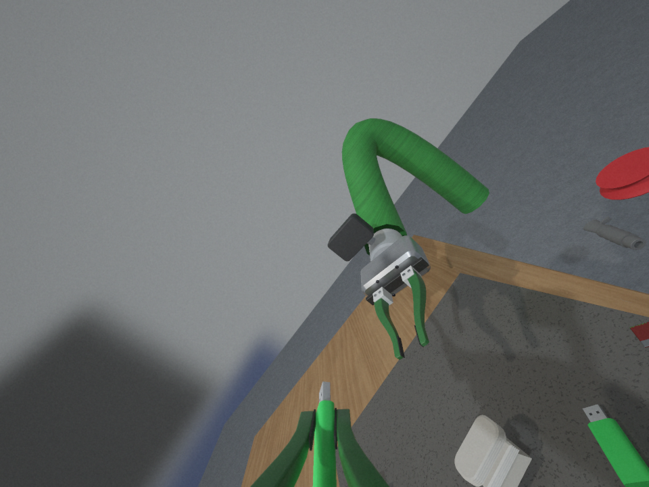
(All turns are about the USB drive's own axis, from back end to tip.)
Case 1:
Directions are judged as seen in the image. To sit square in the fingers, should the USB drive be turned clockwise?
No
